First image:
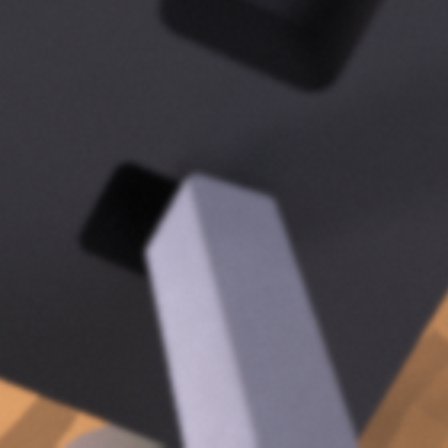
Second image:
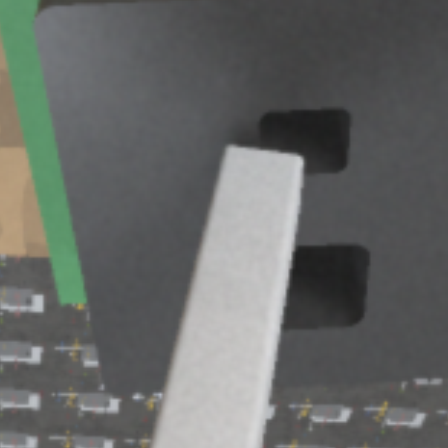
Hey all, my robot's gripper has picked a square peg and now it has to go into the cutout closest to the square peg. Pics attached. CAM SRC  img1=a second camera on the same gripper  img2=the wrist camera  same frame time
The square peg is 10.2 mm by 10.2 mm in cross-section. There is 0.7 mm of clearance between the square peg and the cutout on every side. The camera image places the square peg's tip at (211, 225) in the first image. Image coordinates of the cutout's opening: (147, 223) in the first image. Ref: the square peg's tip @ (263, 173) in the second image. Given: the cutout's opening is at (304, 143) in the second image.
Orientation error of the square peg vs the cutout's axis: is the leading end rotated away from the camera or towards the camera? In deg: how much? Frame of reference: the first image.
0 degrees
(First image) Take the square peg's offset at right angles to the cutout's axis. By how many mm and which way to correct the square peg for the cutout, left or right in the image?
6.4 mm left
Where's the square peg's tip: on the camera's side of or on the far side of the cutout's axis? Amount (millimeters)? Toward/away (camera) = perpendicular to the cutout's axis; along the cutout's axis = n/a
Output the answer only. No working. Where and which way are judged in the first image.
camera's side, 1.7 mm
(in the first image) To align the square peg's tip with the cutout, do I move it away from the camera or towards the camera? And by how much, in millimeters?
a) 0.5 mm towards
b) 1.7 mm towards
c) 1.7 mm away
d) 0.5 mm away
c
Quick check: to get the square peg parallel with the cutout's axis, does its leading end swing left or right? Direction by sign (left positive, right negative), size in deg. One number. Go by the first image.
-14
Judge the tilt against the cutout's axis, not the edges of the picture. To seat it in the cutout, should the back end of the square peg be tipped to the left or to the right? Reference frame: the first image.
left
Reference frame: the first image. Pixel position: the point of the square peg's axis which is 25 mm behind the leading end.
(260, 408)
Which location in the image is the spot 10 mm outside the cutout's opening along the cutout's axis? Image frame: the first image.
(136, 287)
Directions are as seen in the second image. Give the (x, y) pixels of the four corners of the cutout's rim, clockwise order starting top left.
(259, 112), (351, 107), (347, 172), (260, 176)
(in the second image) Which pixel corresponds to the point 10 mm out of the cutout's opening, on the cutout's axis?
(313, 202)
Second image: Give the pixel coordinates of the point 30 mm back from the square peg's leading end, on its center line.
(218, 394)
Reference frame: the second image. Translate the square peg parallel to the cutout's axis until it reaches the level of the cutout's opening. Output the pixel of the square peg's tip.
(262, 165)
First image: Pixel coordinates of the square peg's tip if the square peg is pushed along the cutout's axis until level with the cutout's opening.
(212, 216)
